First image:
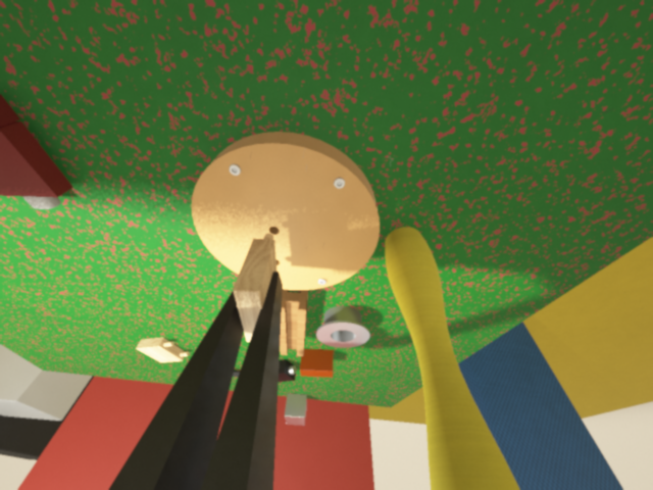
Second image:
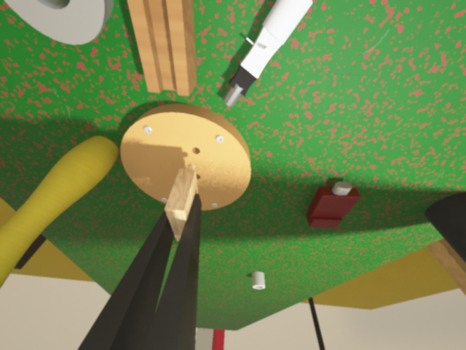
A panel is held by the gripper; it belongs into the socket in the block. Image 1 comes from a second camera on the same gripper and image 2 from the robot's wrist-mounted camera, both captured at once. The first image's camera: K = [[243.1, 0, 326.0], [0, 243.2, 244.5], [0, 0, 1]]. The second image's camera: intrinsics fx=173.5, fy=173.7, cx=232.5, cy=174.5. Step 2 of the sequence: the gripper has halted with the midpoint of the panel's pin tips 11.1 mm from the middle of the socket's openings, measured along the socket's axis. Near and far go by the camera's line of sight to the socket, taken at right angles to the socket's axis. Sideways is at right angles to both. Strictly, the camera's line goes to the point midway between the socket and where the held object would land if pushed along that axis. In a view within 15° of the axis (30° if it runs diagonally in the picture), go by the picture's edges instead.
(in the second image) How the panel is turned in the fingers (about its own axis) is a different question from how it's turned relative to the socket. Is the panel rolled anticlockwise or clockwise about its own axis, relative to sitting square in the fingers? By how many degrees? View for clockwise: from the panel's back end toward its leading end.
clockwise, 7.9°

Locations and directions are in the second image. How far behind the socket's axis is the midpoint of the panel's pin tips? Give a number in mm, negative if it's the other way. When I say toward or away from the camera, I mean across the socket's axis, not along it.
5

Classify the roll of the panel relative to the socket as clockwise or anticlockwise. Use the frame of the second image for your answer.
anticlockwise

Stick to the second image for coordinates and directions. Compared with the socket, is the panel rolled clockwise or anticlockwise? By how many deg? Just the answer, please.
anticlockwise, 2.5°
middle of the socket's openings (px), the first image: (274, 247)
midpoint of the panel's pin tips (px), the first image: (271, 255)
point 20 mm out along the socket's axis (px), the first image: (267, 272)
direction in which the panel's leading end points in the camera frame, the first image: [0.03, -0.65, 0.76]
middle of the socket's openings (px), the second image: (196, 164)
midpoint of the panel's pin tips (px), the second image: (193, 178)
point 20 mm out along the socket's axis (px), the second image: (191, 182)
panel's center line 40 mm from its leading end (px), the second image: (180, 225)
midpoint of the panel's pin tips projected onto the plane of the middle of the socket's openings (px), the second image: (196, 168)
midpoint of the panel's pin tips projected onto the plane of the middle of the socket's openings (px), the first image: (275, 241)
